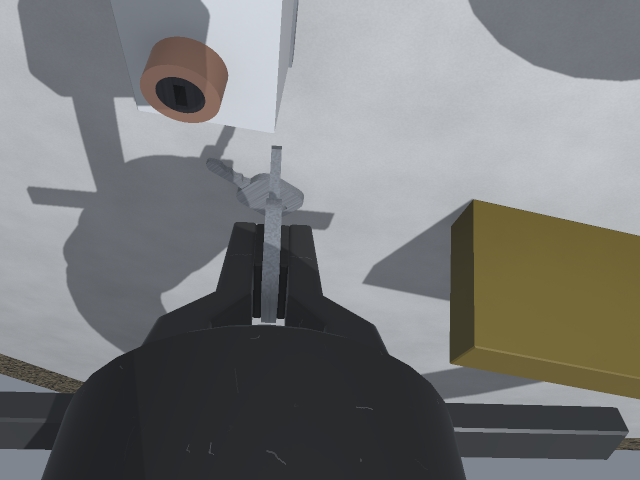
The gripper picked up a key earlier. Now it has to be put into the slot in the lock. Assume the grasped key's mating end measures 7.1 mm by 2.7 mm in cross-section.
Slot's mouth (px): [180, 95]
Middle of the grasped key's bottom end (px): [276, 148]
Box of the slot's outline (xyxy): [172, 84, 187, 106]
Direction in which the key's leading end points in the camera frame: [0.01, -0.89, 0.46]
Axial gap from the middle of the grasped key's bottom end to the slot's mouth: 5 mm
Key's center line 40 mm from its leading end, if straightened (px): [249, 280]
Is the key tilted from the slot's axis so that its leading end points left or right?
Left
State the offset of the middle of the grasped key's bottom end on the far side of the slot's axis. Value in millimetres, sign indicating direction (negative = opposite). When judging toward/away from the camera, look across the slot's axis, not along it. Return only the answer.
4
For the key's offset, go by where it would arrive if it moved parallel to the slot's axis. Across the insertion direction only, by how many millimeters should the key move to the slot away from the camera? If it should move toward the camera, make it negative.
-4 mm
